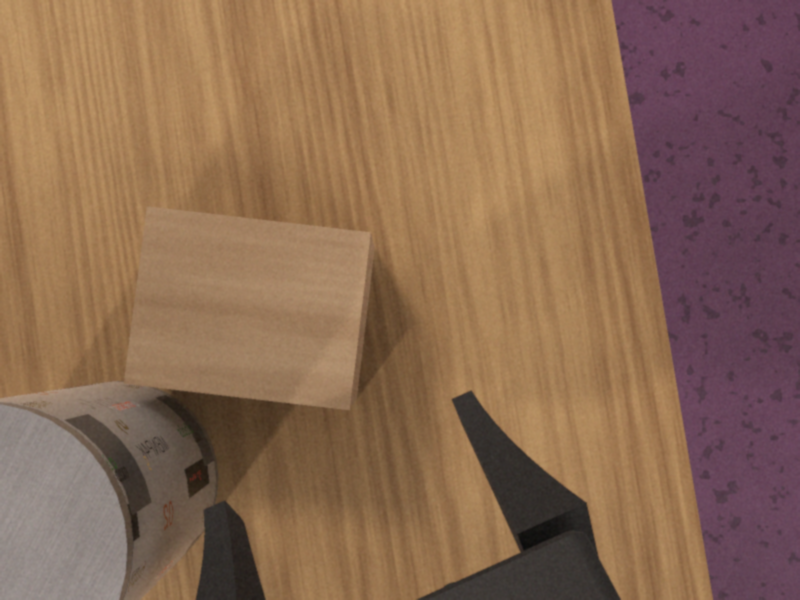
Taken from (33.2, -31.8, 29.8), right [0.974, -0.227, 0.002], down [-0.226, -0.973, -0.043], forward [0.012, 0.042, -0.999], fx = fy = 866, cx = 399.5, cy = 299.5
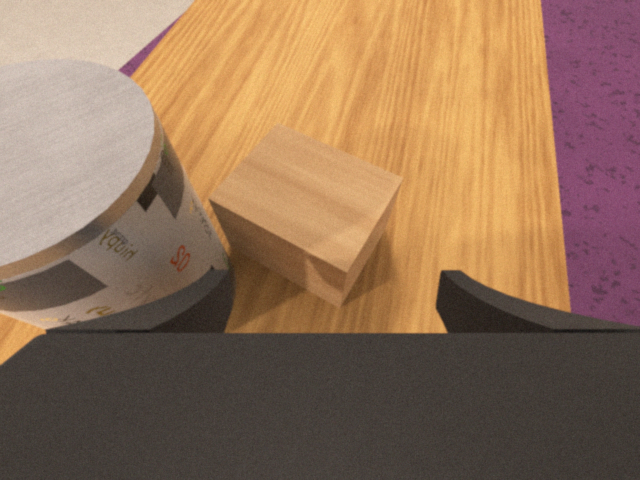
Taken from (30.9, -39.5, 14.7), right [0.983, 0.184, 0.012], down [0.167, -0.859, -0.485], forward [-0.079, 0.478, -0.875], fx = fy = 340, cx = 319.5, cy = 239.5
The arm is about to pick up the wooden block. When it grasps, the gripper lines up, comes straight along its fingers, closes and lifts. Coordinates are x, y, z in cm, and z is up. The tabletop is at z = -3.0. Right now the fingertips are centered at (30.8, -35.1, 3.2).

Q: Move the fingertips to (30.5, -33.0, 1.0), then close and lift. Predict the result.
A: It slips out as the fingers close.
